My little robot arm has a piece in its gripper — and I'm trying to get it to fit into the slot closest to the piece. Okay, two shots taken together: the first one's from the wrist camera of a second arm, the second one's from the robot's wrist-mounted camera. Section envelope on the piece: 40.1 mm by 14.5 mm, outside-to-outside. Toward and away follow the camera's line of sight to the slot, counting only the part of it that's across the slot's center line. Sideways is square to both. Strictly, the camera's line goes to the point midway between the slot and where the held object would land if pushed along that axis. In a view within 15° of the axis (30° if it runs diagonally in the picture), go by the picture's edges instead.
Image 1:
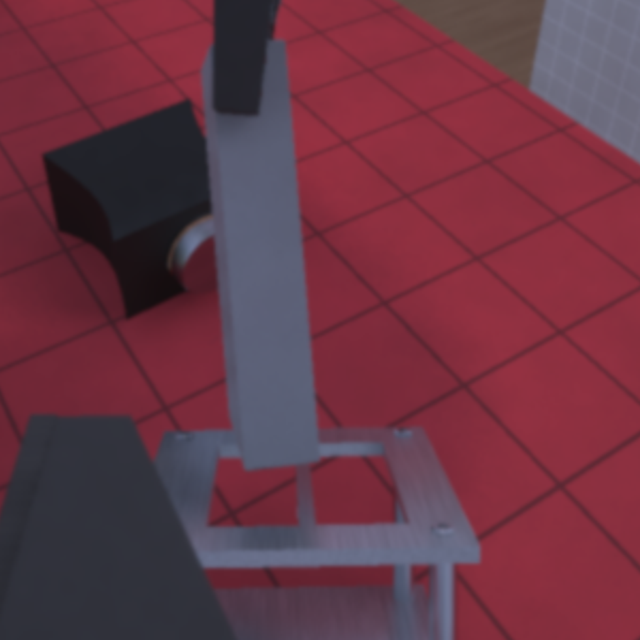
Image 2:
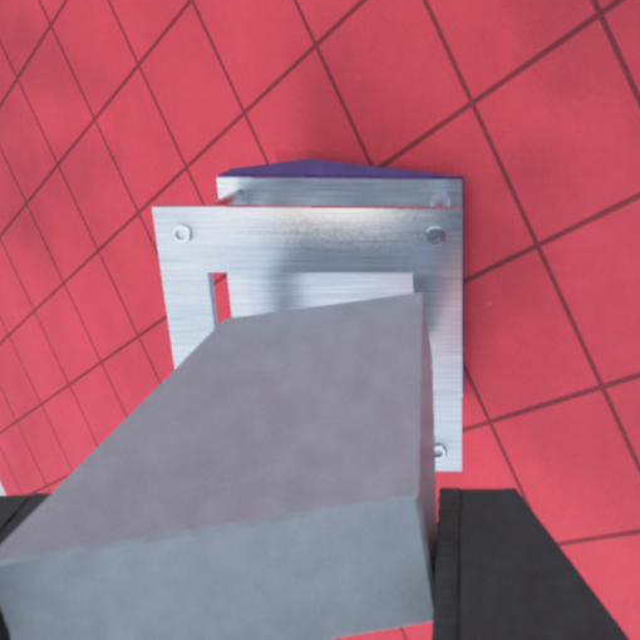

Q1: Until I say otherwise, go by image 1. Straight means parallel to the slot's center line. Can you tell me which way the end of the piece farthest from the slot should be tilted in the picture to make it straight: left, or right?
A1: Right
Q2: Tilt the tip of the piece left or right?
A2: Left
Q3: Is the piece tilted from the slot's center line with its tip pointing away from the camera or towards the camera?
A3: towards
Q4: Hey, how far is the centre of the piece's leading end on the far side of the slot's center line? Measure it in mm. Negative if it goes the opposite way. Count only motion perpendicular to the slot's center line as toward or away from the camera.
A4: 4.8
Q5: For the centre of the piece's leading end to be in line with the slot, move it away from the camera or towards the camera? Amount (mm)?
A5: towards, 4.8 mm
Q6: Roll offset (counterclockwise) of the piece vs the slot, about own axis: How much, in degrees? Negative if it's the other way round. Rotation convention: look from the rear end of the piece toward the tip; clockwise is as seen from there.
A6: 7
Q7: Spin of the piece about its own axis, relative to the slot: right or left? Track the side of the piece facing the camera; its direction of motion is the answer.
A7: right
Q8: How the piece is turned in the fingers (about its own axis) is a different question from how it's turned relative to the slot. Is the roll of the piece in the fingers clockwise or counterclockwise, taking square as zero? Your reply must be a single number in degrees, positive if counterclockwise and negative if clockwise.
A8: 7
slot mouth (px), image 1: (254, 480)
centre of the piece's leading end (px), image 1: (270, 438)
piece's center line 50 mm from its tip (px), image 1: (251, 203)
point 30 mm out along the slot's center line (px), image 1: (252, 337)
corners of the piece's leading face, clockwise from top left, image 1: (231, 418), (289, 411), (317, 462), (247, 471)
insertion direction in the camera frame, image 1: [0.01, 1.00, 0.05]
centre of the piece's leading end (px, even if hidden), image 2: (331, 338)
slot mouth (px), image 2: (313, 311)
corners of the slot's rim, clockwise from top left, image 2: (207, 272), (412, 273), (414, 348), (216, 349)
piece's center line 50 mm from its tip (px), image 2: (284, 446)
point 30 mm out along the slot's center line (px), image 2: (278, 368)
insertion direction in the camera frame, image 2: [-0.05, -0.32, 0.95]
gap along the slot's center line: 7.3 mm
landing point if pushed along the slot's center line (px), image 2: (337, 325)
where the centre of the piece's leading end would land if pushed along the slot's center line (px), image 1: (271, 471)
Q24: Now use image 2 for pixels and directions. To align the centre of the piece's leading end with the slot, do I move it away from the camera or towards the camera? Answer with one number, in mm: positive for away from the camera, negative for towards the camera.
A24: -0.5
